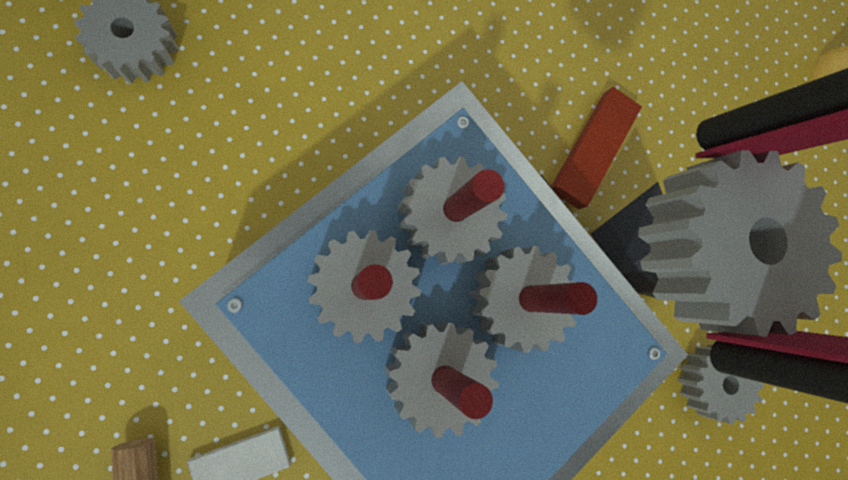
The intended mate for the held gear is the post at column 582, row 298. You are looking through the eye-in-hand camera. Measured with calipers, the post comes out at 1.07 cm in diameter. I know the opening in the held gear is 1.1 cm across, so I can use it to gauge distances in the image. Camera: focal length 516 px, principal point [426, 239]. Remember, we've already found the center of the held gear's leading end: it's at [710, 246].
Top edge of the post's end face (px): [580, 281]
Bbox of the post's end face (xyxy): [567, 281, 597, 315]
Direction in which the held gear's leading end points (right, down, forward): [-0.24, 0.09, 0.97]
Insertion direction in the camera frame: [-0.19, 0.11, 0.98]
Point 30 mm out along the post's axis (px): [636, 298]
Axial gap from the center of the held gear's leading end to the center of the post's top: 38.3 mm
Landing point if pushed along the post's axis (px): [627, 258]
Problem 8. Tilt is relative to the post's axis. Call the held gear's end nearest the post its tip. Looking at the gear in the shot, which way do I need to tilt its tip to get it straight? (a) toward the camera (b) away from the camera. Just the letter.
b
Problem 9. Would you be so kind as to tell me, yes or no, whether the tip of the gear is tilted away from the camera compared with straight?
No
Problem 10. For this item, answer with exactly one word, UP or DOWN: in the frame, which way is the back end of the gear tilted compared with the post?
DOWN
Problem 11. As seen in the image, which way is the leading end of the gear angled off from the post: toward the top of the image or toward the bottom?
top
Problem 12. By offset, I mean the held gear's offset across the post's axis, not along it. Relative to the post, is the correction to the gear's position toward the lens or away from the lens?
Toward the lens
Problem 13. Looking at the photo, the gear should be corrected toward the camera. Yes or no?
Yes
